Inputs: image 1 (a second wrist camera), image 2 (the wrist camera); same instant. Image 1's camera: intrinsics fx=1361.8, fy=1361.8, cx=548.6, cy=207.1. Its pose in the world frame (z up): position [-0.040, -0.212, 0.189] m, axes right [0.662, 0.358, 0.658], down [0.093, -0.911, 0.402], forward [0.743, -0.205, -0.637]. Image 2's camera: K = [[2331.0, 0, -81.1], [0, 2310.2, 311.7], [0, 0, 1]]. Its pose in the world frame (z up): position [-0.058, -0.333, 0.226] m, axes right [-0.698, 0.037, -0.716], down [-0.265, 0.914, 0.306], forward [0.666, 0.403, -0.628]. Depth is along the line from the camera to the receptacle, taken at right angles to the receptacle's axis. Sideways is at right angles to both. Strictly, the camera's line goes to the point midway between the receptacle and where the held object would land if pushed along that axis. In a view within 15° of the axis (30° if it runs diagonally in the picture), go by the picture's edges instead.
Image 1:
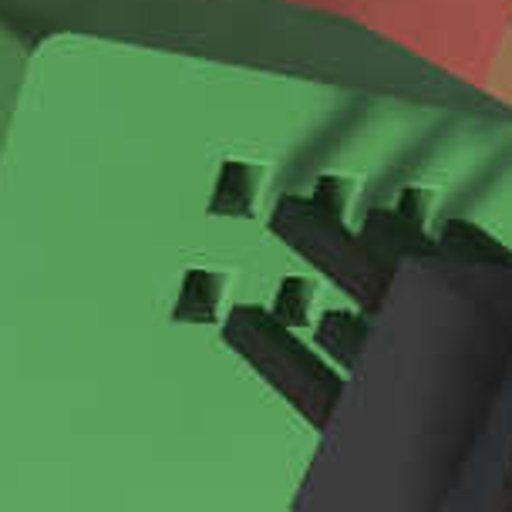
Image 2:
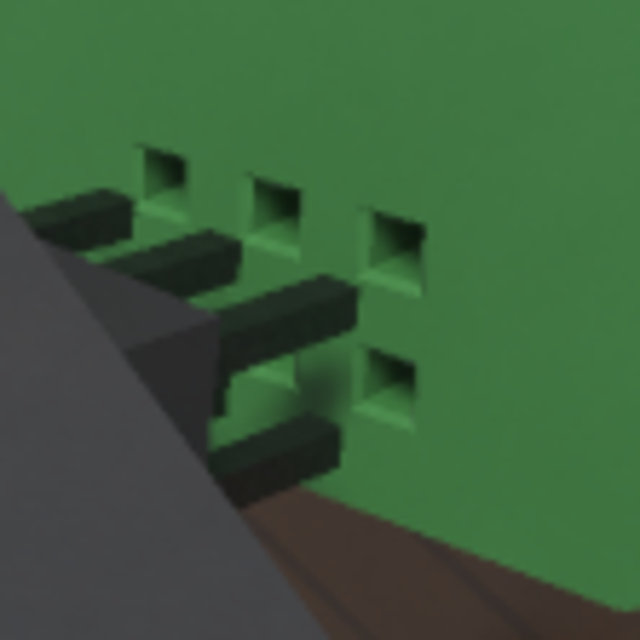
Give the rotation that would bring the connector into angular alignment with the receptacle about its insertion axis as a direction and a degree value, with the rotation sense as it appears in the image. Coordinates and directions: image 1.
anticlockwise 2 deg
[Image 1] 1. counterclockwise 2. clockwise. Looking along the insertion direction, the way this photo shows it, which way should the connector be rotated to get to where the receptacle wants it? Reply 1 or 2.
1
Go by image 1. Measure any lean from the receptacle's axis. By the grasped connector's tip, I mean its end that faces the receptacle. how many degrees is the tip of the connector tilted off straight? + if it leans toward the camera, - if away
+5°
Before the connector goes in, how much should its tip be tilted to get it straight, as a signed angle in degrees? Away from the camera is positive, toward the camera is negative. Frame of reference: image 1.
+5°
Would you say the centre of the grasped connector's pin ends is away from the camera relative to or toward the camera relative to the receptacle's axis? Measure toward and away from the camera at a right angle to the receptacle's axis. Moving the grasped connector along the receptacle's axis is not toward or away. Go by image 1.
Toward
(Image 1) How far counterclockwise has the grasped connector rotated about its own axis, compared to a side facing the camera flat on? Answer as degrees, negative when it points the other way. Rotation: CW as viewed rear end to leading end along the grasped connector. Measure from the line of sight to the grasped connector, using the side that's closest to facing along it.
24
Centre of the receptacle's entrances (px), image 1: [316, 250]
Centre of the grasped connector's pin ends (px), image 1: [353, 274]
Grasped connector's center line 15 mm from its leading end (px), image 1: [444, 350]
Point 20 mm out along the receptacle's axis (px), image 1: [428, 335]
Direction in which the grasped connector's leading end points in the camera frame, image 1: [-0.68, -0.46, 0.58]
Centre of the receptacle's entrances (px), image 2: [268, 282]
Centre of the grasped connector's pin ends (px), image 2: [218, 322]
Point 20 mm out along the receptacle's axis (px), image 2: [110, 357]
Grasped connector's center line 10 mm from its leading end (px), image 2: [132, 352]
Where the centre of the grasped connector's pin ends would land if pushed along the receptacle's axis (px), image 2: [278, 293]
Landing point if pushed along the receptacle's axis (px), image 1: [311, 242]
